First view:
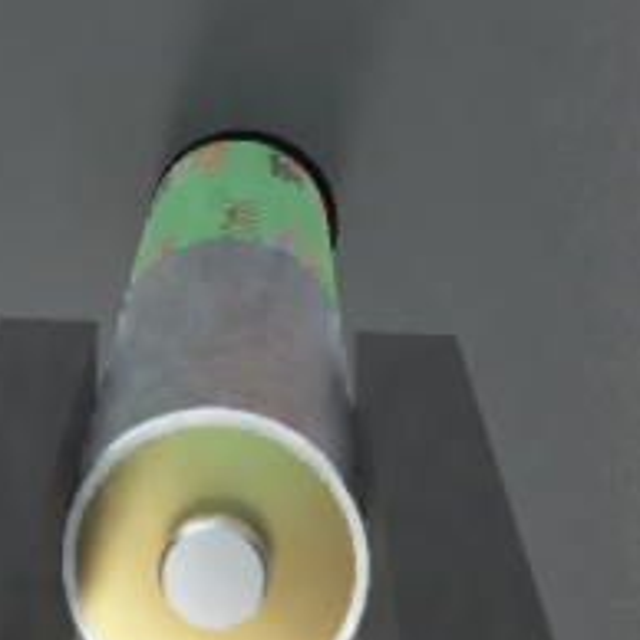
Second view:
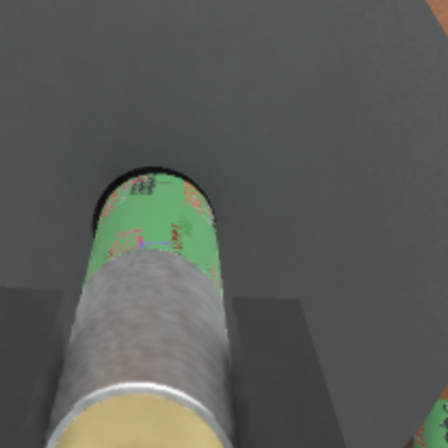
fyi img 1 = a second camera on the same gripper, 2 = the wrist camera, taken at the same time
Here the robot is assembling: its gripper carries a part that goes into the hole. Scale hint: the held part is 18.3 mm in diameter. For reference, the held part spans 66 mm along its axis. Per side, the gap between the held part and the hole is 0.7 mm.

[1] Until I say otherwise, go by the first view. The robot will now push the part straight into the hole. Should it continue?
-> Yes. It's lined up and straight, so slide it straight in.
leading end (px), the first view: (237, 227)
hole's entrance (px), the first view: (243, 222)
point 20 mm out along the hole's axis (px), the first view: (238, 293)
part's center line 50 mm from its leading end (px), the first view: (222, 448)
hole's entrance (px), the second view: (154, 227)
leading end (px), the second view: (157, 230)
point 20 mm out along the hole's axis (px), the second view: (150, 275)
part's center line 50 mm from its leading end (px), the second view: (145, 396)
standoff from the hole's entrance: 1.4 mm
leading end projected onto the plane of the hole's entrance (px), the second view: (157, 227)
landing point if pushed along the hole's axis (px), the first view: (238, 223)
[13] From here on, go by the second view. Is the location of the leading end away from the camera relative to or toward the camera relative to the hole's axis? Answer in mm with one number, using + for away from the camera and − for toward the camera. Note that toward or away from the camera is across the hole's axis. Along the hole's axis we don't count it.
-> -0.1
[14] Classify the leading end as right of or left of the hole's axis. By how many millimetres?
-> right, 0.5 mm
